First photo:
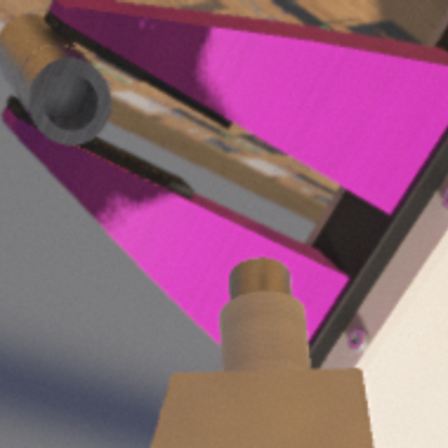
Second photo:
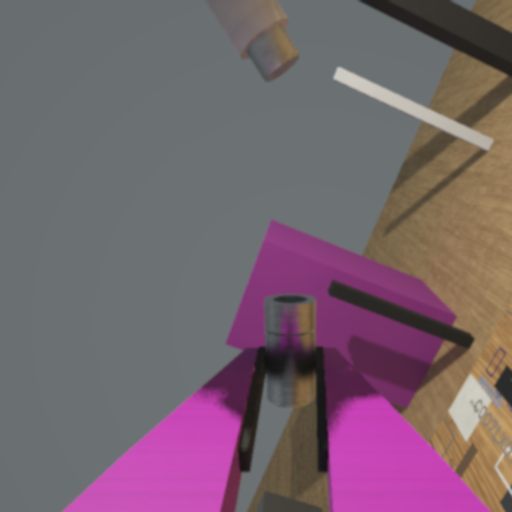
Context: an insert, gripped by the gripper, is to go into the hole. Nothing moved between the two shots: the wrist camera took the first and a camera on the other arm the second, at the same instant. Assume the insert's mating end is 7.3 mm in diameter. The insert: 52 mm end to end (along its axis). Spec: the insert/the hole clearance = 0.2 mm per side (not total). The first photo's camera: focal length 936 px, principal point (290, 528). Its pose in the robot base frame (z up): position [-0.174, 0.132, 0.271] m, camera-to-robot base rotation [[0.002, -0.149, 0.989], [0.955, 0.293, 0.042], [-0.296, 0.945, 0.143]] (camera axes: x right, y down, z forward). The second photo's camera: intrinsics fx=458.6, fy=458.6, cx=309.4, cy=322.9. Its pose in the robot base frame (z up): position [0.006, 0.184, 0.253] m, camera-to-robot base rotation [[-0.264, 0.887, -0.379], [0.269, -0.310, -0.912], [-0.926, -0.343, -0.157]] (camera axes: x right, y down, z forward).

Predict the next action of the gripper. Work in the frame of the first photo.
Swing the insert's back end 17° right and 29° up in the image, pivoting on its tip. Shift the insert 10 mm left and 8 mm up in the image. Then guide it straight in.
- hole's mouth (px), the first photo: (71, 102)
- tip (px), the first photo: (259, 275)
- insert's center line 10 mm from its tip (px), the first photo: (264, 351)
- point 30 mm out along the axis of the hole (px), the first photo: (135, 184)
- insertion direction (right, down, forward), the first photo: [-0.41, -0.62, 0.67]
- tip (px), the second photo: (282, 69)
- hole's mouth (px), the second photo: (290, 299)
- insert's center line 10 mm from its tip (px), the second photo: (248, 12)
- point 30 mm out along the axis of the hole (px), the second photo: (288, 156)
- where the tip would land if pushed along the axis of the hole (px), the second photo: (286, 313)
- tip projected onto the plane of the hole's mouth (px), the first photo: (146, 145)
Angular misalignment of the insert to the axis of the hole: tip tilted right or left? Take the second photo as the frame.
right
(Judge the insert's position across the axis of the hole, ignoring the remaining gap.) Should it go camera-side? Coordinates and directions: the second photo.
No.
